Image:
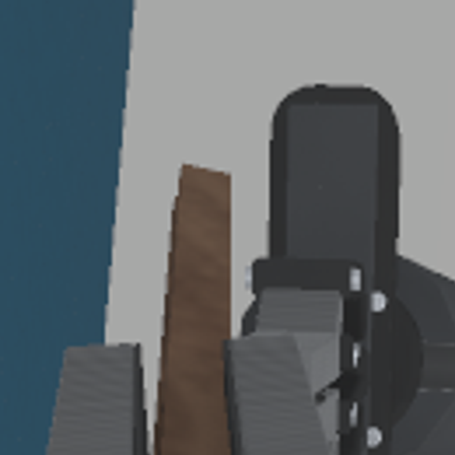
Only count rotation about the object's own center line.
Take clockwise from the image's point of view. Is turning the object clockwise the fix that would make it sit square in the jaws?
no

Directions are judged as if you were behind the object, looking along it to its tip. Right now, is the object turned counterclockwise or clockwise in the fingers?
clockwise

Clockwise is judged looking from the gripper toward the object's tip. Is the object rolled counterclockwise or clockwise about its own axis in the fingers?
clockwise

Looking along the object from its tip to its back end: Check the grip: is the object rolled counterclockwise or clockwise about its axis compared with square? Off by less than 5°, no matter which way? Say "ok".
counterclockwise
